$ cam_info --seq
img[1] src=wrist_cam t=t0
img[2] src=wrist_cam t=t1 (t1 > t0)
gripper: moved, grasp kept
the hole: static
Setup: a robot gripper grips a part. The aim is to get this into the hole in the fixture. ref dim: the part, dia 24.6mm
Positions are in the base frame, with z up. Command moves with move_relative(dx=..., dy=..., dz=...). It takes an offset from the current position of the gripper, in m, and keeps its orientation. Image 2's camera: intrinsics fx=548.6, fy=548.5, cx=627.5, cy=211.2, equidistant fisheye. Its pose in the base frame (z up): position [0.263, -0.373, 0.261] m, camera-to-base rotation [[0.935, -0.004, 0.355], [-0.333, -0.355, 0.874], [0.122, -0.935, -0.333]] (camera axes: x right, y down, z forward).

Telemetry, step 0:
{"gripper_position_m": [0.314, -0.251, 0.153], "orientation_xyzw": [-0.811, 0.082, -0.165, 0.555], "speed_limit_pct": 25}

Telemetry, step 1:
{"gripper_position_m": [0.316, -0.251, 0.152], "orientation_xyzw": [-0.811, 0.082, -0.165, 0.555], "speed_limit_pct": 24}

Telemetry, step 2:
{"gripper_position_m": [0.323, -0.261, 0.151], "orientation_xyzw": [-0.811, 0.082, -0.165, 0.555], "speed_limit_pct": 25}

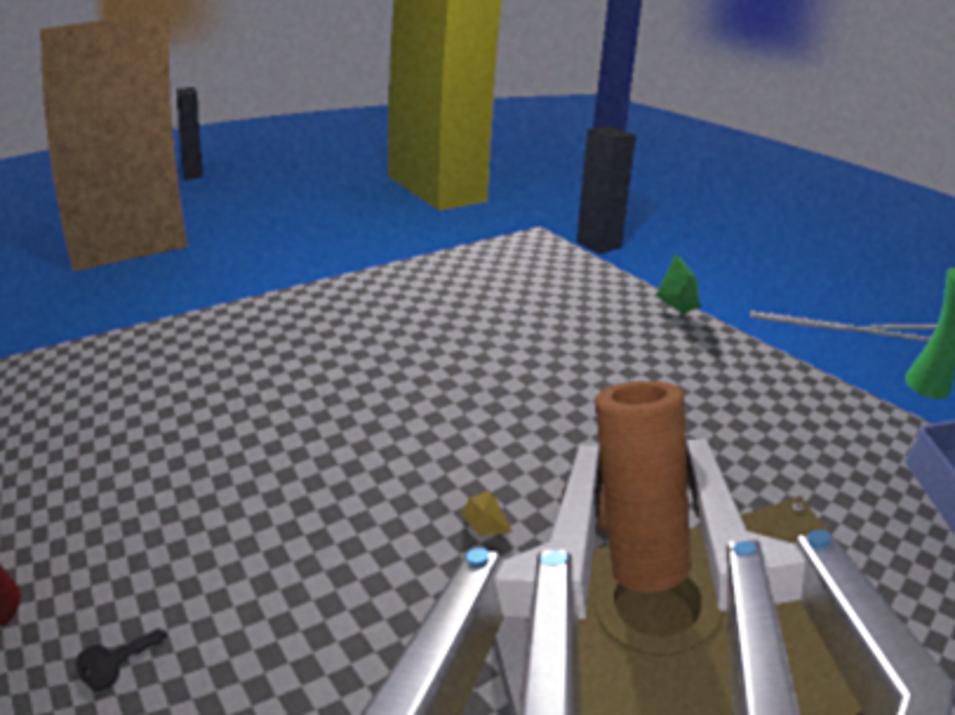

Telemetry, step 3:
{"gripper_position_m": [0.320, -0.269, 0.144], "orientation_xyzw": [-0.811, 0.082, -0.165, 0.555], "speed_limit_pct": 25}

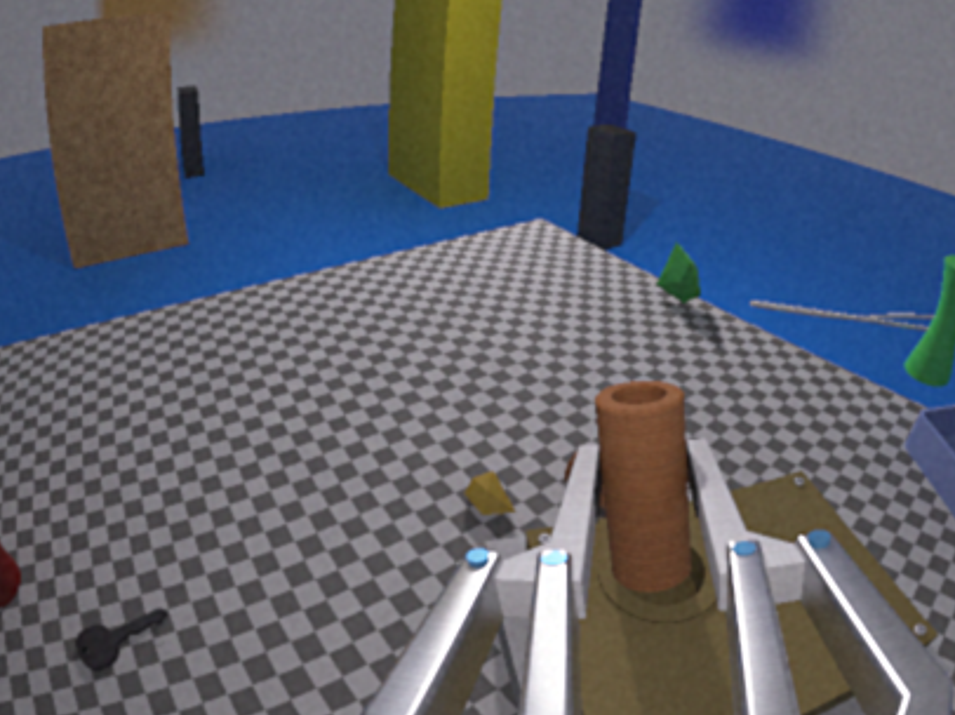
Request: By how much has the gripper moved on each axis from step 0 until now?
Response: [0.006, -0.018, -0.009]
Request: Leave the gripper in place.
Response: move_relative(dx=0.000, dy=0.000, dz=0.000)
